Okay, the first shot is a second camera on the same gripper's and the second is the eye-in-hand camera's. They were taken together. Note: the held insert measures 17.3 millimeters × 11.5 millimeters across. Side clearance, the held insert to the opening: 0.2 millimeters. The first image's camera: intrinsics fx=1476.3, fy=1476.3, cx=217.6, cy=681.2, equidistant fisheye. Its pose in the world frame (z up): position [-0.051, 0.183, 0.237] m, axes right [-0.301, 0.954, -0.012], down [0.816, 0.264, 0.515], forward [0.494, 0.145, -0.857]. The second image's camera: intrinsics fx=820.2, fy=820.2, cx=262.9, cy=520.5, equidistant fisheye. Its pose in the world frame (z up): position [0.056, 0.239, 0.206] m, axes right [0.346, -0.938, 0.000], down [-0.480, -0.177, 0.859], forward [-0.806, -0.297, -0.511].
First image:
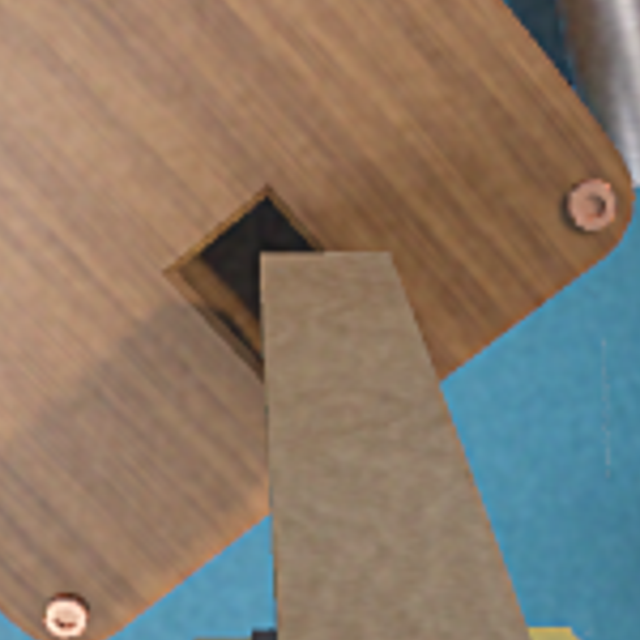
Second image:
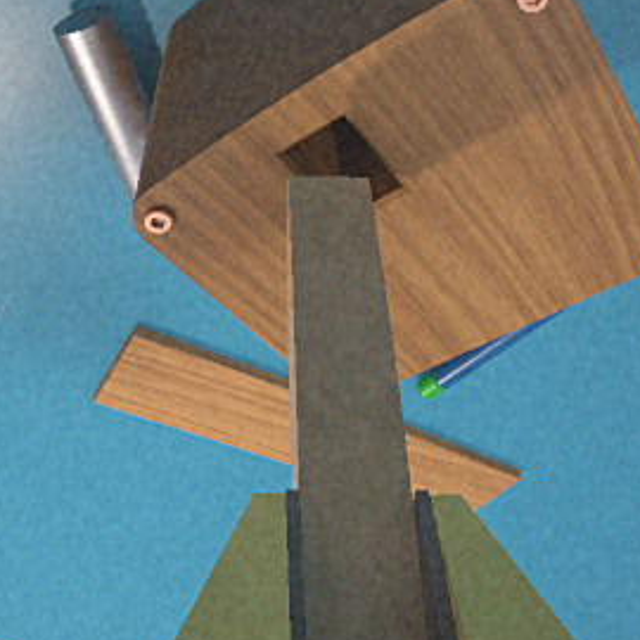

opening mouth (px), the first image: (279, 300)
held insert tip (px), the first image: (326, 344)
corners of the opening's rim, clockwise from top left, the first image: (175, 273), (266, 197), (381, 328), (290, 399)
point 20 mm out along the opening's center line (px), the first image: (285, 364)
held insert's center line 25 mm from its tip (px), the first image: (344, 446)
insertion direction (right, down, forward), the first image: [0.01, -0.52, 0.86]
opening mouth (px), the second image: (344, 172)
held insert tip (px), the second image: (325, 222)
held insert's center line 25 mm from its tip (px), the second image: (335, 342)
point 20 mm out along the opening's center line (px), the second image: (354, 249)
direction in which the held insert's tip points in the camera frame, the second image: [0.00, -0.86, 0.51]
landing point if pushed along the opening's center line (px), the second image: (320, 170)
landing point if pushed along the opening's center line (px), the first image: (318, 301)
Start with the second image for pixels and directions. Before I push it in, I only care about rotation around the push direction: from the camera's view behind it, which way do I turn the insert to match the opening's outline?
Counterclockwise
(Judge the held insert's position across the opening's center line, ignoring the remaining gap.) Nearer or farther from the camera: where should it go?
farther
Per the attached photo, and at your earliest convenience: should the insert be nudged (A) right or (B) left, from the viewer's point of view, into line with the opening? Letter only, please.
A
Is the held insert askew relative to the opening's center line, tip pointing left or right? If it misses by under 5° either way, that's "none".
none
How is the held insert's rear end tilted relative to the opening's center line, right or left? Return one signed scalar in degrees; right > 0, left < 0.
0
